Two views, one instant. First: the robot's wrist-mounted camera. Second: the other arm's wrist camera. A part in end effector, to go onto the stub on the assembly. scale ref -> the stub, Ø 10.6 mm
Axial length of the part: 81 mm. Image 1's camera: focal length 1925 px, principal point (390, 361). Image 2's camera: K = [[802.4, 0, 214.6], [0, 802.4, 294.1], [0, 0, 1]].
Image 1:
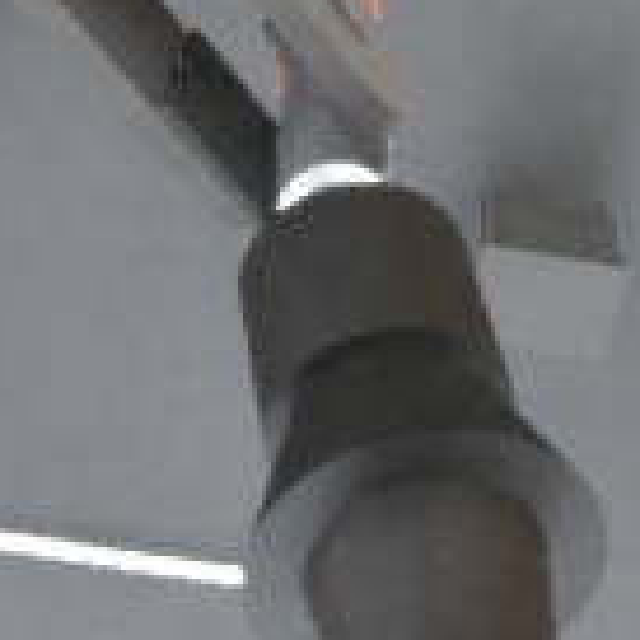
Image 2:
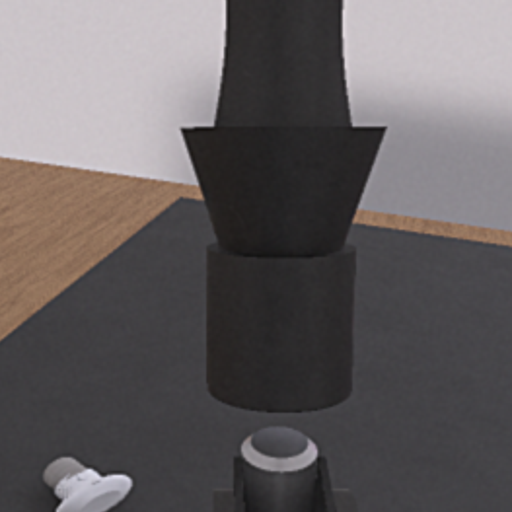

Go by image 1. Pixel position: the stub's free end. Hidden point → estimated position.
(337, 223)
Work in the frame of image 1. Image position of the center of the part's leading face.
(354, 276)
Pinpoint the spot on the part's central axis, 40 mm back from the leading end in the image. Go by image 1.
(436, 614)
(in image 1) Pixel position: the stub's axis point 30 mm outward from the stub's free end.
(344, 401)
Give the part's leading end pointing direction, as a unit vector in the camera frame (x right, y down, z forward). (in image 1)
[-0.16, -0.63, 0.76]
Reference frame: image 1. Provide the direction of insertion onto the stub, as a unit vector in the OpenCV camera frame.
[-0.04, -0.51, 0.86]
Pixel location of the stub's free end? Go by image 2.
(279, 442)
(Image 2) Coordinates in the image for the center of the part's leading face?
(278, 389)
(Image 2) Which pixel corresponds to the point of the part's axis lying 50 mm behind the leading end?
(283, 12)
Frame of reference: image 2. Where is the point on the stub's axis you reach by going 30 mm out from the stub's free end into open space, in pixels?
(286, 238)
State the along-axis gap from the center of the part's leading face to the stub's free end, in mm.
7.3 mm
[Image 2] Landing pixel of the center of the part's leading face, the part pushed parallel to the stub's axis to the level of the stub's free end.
(277, 434)
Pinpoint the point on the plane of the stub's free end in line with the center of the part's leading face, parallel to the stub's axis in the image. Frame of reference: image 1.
(352, 238)
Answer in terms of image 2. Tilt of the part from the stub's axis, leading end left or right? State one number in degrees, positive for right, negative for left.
1
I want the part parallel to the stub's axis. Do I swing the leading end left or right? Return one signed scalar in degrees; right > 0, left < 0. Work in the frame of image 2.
-1
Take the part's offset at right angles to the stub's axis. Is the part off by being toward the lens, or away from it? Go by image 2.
Away from the lens, 1.9 mm.
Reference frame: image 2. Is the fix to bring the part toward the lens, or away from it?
Toward the lens, 1.9 mm.
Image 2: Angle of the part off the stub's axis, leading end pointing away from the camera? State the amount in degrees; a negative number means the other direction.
-11
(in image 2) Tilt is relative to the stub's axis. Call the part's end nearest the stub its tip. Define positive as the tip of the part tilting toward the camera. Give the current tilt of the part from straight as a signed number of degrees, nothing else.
11
